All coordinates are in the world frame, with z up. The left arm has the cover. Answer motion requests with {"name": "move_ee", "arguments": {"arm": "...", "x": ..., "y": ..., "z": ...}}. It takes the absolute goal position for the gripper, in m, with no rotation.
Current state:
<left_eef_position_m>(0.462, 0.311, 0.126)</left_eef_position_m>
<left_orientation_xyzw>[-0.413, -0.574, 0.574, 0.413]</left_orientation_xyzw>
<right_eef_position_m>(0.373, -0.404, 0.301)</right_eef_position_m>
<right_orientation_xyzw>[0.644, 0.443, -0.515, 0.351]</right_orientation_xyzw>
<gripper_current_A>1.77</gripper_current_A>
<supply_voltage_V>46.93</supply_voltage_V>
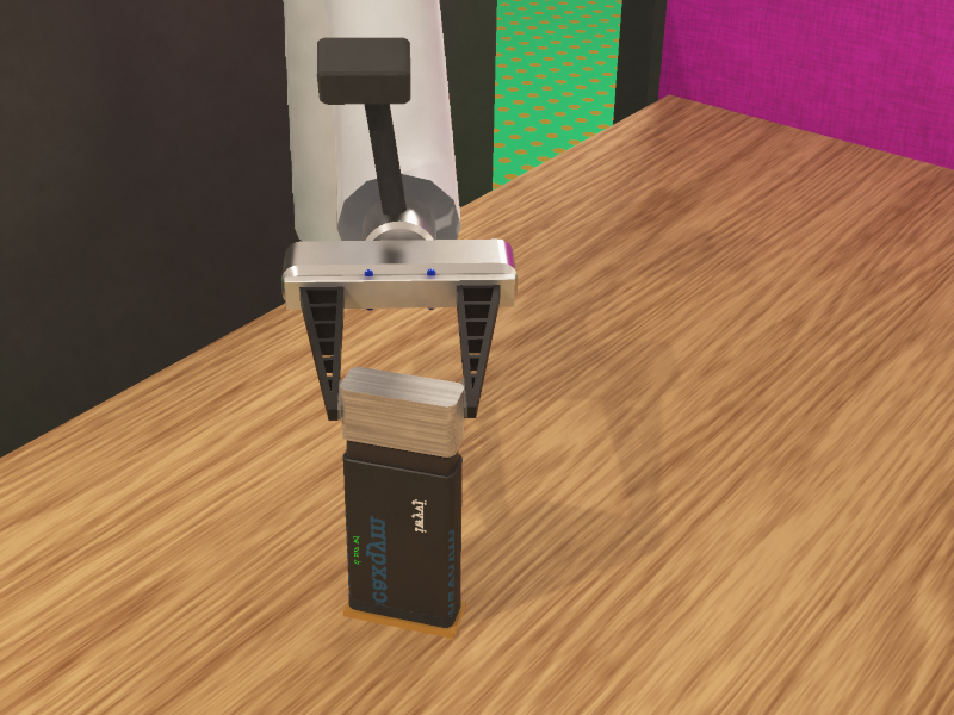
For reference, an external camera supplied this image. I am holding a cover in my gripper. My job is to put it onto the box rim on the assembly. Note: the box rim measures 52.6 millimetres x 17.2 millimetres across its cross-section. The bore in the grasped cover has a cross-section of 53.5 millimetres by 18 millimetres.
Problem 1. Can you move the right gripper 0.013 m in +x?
{"name": "move_ee", "arguments": {"arm": "right", "x": 0.386, "y": -0.404, "z": 0.301}}

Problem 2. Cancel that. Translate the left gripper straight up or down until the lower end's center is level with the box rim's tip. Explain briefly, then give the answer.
Now at (0.462, 0.311, 0.126)
Move by (0.000, 0.000, -0.002)
x: 0.462 + 0.000 = 0.462
y: 0.311 + 0.000 = 0.311
z: 0.126 - 0.002 = 0.124
Answer: {"name": "move_ee", "arguments": {"arm": "left", "x": 0.462, "y": 0.311, "z": 0.124}}
